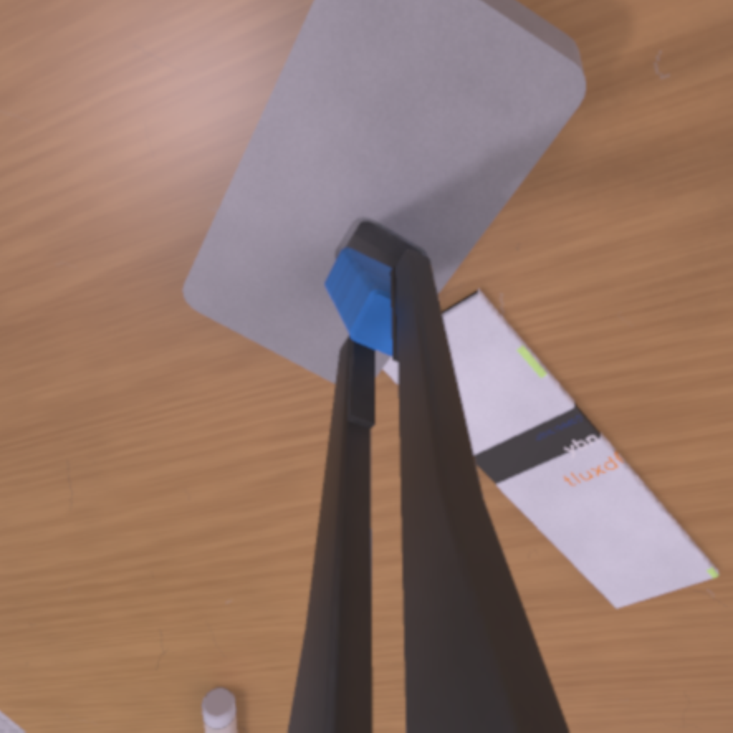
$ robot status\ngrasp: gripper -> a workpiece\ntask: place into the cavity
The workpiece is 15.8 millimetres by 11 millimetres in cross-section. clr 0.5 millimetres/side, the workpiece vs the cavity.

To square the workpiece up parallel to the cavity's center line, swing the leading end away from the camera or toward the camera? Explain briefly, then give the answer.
Leading end at (362, 279)
20 mm back along its center line: (380, 305)
If it were straight, that would be at (345, 328)
The difference has a component of 27.1 px toward the camera
At about 3.87 px/mm, that's 27.1 / 3.87 = 7.0 mm
Its back end leans asin(7.0 / 20) = 20° that way, so its leading end points away from the camera
=> toward
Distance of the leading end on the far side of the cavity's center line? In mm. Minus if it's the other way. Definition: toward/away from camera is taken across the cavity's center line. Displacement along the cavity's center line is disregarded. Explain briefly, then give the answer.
Leading end at (362, 279), cavity at (381, 257)
Gap along the axis ≈ 4.3 mm
Pushed straight in, it lands at (365, 269)
Its miss has a component of 16.6 px away from the camera
Scale that way ≈ 3.62 px/mm
Offset = 16.6 / 3.62 = 4.6 mm
=> 4.6
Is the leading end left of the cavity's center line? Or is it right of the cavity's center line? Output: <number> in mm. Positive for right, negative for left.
-2.6
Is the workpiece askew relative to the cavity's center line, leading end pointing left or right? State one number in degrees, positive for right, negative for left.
-16
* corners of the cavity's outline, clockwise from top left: (361, 220), (425, 257), (399, 293), (338, 258)
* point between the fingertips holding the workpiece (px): (382, 302)
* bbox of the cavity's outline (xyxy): [338, 220, 425, 293]
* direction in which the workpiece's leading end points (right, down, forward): [-0.23, -0.34, 0.91]
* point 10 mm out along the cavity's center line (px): (374, 279)
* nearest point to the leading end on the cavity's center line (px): (378, 267)
